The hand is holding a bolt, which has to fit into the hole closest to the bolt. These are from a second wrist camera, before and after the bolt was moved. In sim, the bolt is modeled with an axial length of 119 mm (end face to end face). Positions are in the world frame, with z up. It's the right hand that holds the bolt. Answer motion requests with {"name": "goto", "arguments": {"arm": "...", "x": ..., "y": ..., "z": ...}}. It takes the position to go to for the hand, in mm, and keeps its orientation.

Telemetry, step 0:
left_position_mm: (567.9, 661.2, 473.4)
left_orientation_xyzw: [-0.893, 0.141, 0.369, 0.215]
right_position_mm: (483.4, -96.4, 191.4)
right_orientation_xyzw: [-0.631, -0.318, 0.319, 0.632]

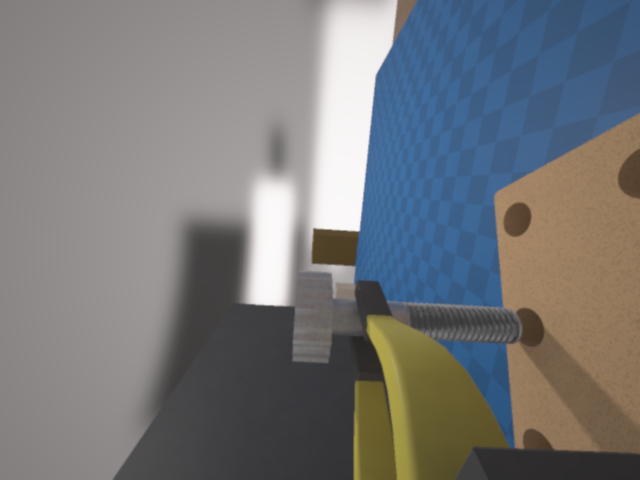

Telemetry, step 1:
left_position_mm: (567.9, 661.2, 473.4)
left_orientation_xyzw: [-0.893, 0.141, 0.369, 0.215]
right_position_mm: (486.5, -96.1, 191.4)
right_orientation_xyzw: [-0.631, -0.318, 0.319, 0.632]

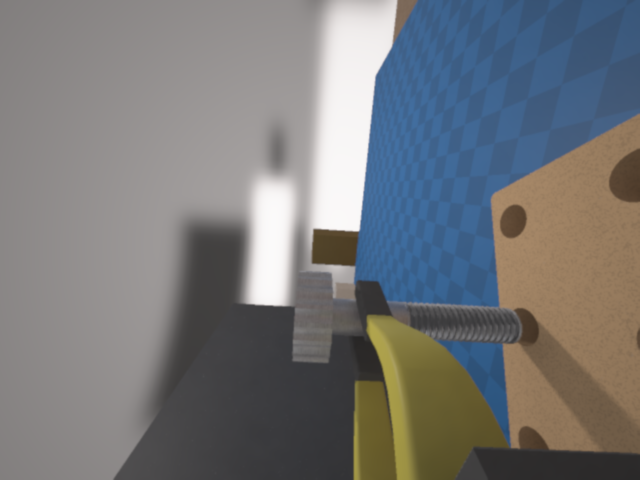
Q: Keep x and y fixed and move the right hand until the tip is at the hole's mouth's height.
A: {"name": "goto", "arguments": {"arm": "right", "x": 486.5, "y": -96.1, "z": 183.6}}
